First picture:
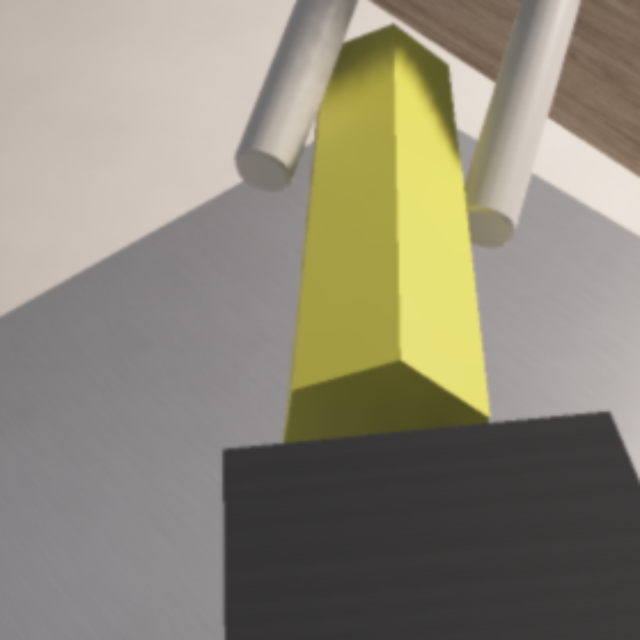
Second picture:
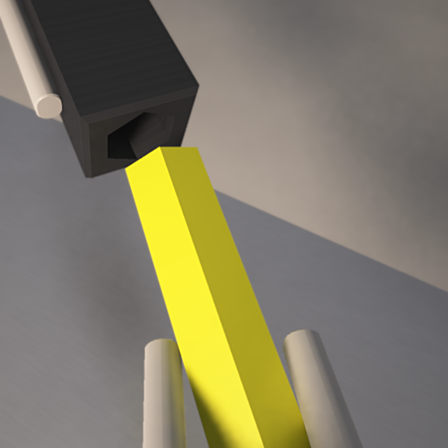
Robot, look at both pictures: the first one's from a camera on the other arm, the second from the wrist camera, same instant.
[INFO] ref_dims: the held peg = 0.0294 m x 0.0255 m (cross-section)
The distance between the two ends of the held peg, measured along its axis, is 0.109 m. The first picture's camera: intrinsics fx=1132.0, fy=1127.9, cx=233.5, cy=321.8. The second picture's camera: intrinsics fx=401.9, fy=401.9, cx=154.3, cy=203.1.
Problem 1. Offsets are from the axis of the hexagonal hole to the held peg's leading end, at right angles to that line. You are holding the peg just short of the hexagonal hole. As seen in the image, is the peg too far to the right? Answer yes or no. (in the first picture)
No
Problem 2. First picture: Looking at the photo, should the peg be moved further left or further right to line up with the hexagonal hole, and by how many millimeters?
Further right, 2 mm
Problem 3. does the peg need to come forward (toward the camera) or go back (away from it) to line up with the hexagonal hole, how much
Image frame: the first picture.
back, 1 mm
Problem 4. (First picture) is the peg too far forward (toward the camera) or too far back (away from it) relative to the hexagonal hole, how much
too far forward, 1 mm
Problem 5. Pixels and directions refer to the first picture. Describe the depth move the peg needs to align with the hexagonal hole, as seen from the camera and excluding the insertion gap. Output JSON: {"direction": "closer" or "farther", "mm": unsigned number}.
{"direction": "farther", "mm": 1}
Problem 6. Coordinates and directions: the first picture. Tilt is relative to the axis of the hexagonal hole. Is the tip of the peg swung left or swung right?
It's swung left.
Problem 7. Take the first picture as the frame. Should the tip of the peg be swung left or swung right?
It should be swung right.
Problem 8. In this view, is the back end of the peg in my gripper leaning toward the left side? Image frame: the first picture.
No
